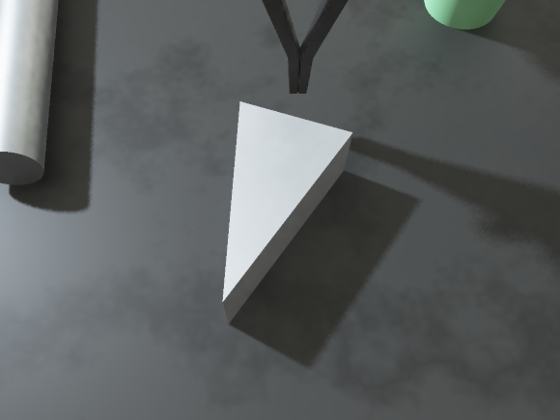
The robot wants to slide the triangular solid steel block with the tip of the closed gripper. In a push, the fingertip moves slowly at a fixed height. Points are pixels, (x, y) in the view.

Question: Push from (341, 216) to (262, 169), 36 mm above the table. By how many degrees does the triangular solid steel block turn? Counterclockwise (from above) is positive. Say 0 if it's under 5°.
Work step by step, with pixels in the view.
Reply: In the view, it goes mostly left.
The center of mass is at (273, 190). Projected to the push's height, it's at (273, 175).
The push's line passes through the center of mass.
Pushing left, through the center of mass, slides it with almost no turn.
Answer: 0
